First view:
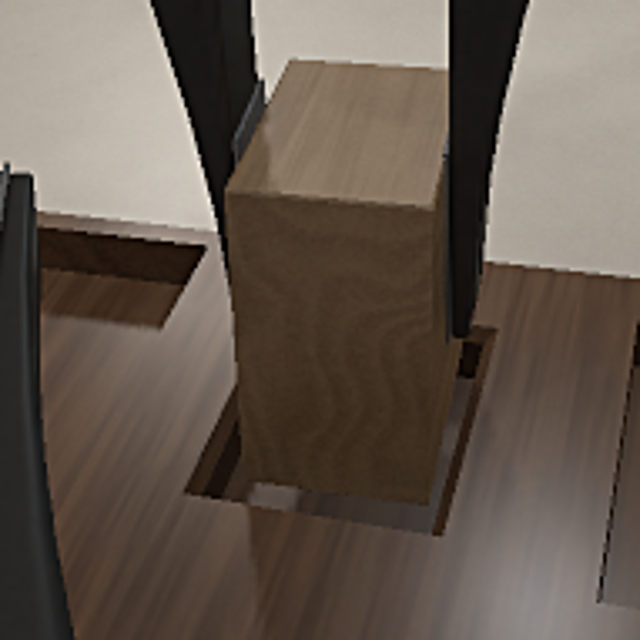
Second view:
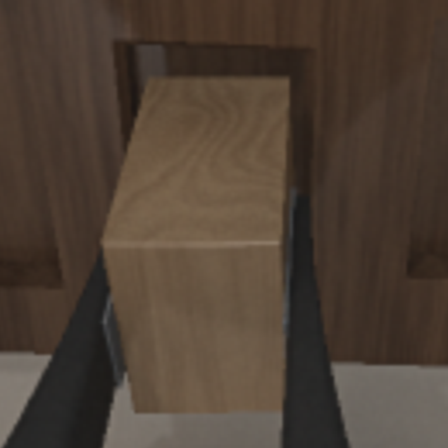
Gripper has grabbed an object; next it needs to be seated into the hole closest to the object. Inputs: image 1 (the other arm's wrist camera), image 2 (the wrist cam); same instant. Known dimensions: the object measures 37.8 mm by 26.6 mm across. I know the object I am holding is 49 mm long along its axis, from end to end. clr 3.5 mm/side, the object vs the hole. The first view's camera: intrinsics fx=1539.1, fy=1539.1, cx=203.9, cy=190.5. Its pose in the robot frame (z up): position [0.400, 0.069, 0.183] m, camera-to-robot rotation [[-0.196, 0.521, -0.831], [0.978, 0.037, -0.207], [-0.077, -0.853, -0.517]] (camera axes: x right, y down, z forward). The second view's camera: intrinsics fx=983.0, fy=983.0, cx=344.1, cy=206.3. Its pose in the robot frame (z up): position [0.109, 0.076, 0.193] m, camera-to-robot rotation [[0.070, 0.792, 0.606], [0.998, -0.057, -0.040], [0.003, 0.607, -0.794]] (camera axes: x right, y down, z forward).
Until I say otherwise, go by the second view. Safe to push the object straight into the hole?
No. Roll the object 3° clockwise, as seen from its rear end. Then push it straight in.
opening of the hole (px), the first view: (349, 406)
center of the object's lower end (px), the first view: (358, 410)
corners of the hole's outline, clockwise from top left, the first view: (283, 308), (484, 333), (431, 524), (199, 486)
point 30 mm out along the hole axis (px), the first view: (343, 242)
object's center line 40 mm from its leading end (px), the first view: (355, 185)
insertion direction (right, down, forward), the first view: [0.08, 0.85, 0.52]
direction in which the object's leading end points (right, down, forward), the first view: [0.06, 0.85, 0.52]
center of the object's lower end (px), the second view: (226, 159)
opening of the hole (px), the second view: (218, 153)
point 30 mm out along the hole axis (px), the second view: (201, 249)
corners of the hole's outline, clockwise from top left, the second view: (123, 49), (305, 56), (300, 242), (141, 237)
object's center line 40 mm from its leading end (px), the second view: (207, 295)
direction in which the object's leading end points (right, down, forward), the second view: [-0.02, -0.61, 0.79]
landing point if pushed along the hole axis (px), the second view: (226, 158)
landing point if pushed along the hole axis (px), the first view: (358, 412)
